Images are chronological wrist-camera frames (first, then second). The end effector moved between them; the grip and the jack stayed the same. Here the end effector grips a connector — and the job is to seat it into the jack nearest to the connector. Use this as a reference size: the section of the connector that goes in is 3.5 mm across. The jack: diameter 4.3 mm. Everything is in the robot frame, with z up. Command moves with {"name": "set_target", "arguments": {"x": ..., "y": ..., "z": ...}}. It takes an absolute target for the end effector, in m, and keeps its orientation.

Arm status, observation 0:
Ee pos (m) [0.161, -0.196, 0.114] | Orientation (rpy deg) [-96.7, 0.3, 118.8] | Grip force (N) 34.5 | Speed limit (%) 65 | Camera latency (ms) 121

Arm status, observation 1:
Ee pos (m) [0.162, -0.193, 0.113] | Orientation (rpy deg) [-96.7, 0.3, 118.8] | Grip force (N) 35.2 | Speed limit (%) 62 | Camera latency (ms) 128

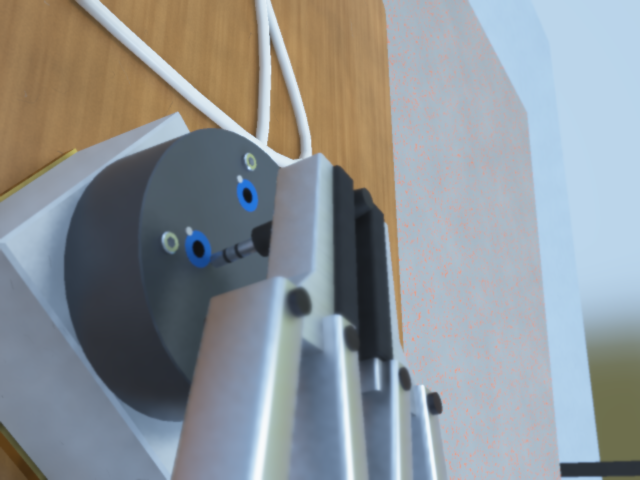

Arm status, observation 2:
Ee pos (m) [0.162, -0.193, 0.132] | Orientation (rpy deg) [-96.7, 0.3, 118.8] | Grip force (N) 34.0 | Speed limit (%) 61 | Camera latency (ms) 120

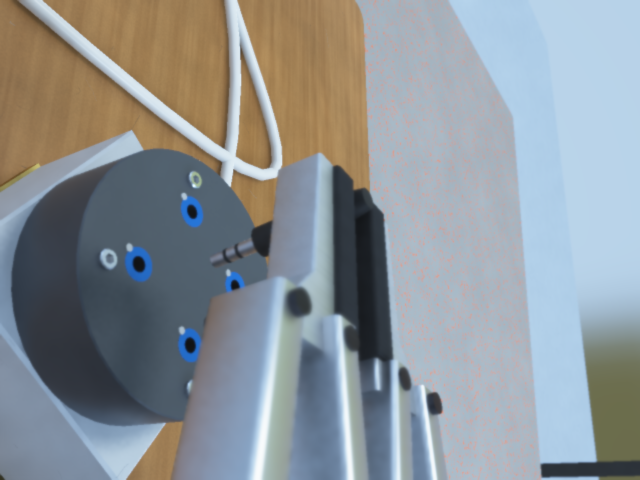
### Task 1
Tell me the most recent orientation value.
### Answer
[-96.7, 0.3, 118.8]
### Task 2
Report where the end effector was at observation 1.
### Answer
[0.162, -0.193, 0.113]
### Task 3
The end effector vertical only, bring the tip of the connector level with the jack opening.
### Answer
{"name": "set_target", "arguments": {"x": 0.162, "y": -0.193, "z": 0.111}}
